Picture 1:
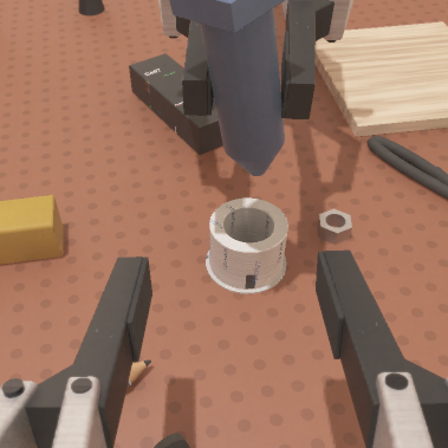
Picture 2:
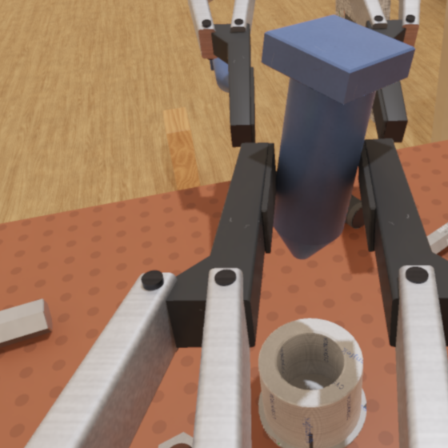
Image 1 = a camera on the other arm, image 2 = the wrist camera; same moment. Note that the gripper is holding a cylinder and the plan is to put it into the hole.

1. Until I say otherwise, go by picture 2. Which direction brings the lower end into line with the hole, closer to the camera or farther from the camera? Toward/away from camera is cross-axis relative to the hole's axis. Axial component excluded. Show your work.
Picture 2: lower end at [300, 252], hole at [310, 358]
Picture 1: lower end at [257, 171], hole at [248, 223]
Let g be the gap along the axis, d the offset away from picture 2's camera, and s the offset to the right in picture 2
s ≈ -1.5 mm
In picture 2 it looks 33.2 mm out along the axis: 0.6 g + 0.8 d = 33.2
In picture 1 it looks 21.0 mm out along the axis: 0.73 g - 0.69 d - 0.04 s = 21.0
Solving: g = 39.7 mm, d = 11.7 mm
So: Closer

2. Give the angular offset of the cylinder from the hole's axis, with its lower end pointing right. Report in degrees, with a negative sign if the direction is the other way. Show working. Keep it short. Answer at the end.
Lower end at [300, 252]
50 mm back along its center line: [325, 121]
If it were straight, that would be at [294, 120]
The difference has a component of 31.2 px right
At about 3.58 px/mm, that's 31.2 / 3.58 = 8.7 mm
Its upper end leans asin(8.7 / 50) = 10° that way, so its lower end points left
So: -10

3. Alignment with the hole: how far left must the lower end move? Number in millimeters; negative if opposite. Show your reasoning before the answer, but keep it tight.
Lower end at [300, 252], hole at [310, 358]
Gap along the axis ≈ 39.9 mm
Pushed straight in, it lands at [304, 332]
Its miss has a component of 4.2 px left
Scale that way ≈ 2.76 px/mm
Offset = 4.2 / 2.76 = 1.5 mm
So: -1.5

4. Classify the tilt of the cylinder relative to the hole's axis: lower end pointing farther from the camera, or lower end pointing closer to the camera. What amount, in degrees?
0 degrees
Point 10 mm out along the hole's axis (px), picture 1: [249, 207]
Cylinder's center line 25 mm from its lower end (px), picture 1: [250, 116]
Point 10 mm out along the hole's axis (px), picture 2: [309, 340]
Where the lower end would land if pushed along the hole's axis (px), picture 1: [252, 241]

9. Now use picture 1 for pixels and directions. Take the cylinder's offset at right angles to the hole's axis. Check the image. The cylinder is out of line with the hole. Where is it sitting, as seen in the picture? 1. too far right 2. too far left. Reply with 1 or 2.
1

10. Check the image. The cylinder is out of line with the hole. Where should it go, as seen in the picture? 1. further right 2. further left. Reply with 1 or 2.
2
